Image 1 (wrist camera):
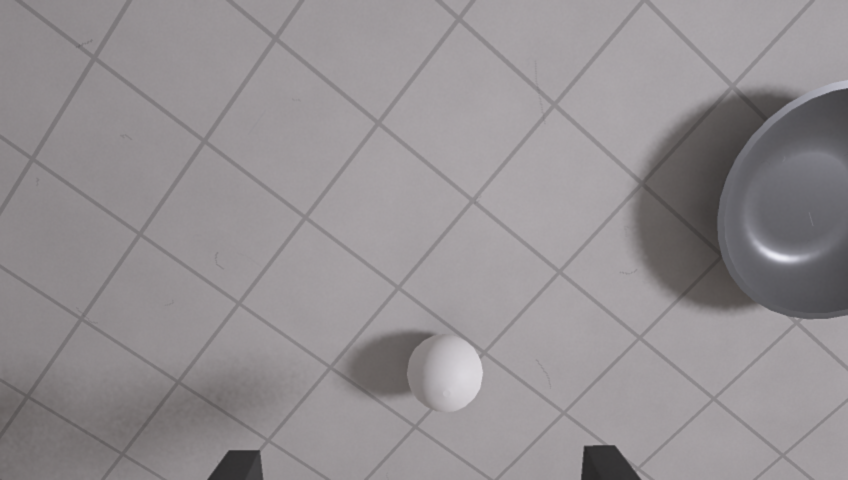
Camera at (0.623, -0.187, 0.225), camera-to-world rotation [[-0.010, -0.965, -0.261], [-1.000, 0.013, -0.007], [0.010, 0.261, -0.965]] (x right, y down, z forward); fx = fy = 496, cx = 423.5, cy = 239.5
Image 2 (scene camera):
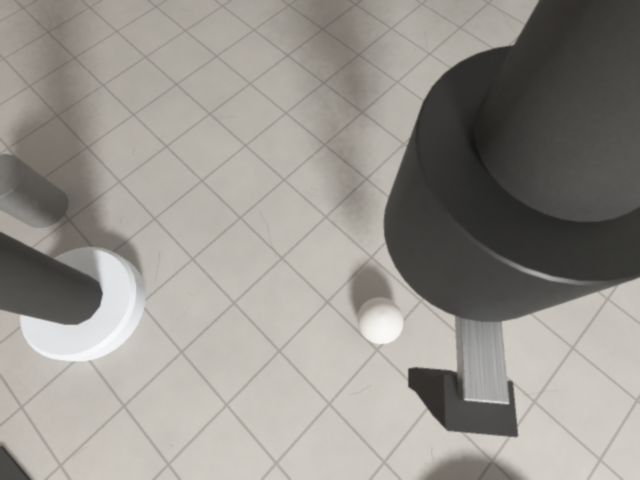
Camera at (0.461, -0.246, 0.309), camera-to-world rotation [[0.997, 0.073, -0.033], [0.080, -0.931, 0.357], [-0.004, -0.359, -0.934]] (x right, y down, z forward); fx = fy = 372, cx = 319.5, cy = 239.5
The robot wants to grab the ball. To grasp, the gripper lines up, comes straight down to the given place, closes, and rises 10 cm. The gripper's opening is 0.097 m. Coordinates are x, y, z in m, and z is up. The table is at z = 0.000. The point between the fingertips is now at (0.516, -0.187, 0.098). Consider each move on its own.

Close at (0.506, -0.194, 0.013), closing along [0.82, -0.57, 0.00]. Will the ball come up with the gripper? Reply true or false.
true

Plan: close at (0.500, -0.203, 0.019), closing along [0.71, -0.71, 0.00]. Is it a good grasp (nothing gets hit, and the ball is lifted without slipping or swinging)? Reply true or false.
true

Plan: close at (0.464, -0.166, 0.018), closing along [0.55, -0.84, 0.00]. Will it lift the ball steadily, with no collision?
No
